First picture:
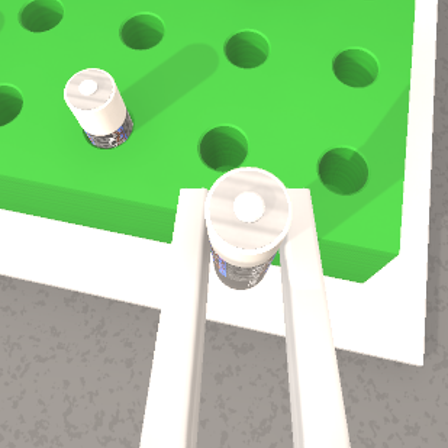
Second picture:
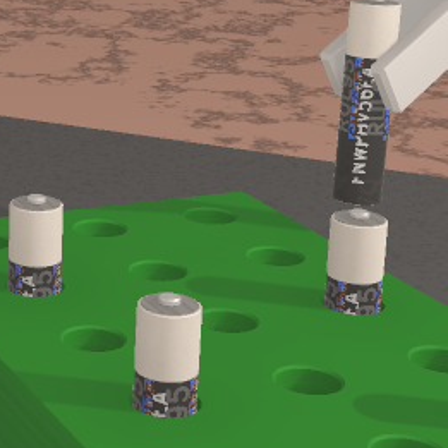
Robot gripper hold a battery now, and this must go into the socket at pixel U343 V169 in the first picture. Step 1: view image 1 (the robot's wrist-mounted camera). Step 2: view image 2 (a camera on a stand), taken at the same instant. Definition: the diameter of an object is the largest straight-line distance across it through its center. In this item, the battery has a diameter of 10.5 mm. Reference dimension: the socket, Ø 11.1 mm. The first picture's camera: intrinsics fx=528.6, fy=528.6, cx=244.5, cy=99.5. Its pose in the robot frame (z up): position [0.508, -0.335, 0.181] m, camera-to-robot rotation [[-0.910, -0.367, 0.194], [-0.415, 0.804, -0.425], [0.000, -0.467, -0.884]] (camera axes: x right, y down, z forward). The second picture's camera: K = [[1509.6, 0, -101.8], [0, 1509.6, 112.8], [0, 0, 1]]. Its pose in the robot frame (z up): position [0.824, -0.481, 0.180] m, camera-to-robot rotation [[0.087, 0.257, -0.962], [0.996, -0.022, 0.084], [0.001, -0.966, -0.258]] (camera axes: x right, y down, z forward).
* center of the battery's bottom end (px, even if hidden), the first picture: (240, 261)
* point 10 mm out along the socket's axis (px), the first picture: (351, 152)
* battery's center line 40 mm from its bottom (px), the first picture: (247, 215)
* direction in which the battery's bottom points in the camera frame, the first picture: [-0.03, 0.42, 0.91]
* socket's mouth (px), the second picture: (210, 215)
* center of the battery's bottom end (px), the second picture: (356, 199)
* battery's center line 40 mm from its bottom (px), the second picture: (374, 20)
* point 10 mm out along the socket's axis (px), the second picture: (212, 173)
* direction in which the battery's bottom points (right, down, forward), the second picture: [-0.03, 0.98, 0.21]
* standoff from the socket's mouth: 7.0 mm
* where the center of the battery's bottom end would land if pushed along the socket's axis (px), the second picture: (353, 229)
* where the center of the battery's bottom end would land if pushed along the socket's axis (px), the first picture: (241, 268)

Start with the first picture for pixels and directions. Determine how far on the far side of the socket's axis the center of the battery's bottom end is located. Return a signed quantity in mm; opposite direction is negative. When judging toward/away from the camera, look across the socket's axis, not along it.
-27.8

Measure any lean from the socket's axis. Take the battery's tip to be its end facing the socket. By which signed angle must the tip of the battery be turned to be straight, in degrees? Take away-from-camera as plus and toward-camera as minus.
-2°

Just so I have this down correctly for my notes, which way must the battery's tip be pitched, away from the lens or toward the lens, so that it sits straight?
Toward

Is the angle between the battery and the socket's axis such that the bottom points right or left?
left

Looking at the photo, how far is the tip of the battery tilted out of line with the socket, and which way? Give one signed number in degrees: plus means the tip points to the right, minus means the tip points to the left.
-3°

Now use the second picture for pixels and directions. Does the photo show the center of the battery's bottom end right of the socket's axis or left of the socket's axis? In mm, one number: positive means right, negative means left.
31.4

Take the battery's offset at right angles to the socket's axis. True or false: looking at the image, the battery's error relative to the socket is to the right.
True

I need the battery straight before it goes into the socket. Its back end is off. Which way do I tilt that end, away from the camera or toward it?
Toward the camera.

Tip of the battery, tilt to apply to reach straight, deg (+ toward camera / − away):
-3°
